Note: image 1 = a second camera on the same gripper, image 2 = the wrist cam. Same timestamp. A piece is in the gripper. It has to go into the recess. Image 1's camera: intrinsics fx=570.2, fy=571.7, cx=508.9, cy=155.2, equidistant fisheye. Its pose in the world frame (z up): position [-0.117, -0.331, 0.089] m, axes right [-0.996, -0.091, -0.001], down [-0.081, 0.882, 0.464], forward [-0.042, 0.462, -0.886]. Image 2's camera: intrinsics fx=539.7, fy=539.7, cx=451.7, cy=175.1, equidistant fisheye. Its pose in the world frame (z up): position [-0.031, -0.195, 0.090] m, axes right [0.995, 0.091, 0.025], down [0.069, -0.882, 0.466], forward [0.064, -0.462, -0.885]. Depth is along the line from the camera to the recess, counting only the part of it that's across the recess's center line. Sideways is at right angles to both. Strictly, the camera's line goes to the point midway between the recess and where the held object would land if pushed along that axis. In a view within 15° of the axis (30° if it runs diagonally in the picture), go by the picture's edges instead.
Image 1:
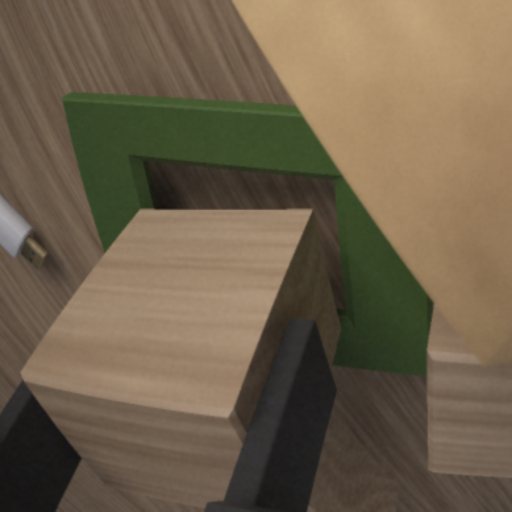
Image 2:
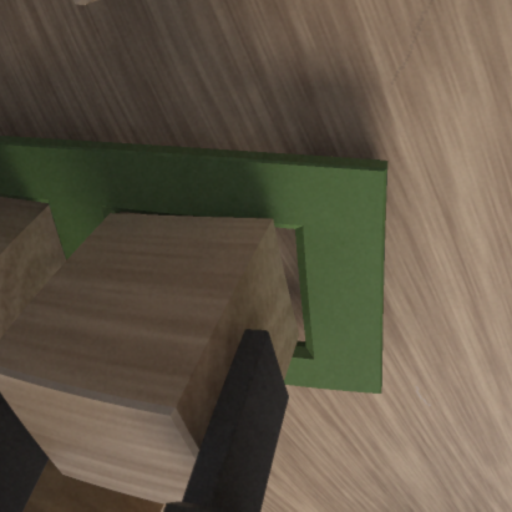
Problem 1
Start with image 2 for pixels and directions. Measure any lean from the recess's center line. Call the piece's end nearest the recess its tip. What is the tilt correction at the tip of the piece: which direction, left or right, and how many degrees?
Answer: Left, 2.3°
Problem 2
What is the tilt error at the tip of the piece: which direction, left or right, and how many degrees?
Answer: Right, 2.3°
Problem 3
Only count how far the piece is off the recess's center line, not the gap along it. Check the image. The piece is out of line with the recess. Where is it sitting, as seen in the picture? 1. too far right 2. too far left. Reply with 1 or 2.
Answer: 2
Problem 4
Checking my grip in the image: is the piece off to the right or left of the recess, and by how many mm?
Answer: Left, 2 mm
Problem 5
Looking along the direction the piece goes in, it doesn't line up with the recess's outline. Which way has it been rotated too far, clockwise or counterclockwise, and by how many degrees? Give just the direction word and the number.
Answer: counterclockwise 5.6
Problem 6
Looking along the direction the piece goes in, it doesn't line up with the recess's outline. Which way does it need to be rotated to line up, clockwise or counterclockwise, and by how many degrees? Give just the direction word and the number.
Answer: clockwise 5.6
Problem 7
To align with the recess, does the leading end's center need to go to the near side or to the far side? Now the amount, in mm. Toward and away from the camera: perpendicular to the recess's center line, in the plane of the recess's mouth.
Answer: far side, 4 mm
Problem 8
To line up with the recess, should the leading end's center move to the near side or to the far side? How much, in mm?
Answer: far side, 4 mm
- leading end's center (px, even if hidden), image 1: [240, 269]
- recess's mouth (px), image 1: [240, 247]
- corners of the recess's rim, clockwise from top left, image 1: [138, 165], [331, 185], [345, 321], [173, 294]
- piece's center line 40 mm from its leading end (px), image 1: [161, 440]
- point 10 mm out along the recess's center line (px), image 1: [219, 281]
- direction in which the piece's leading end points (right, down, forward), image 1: [-0.05, -0.47, 0.88]
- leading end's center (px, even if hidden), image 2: [204, 274]
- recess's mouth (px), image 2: [208, 288]
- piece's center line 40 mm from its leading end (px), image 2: [113, 434]
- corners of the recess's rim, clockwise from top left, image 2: [110, 215], [293, 234], [304, 352], [144, 329]
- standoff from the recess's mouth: 1 mm
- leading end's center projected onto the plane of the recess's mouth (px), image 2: [205, 271]
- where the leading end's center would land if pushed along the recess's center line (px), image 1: [242, 265]
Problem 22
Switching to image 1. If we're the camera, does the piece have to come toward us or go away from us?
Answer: toward us
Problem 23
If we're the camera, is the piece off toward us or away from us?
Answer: away from us
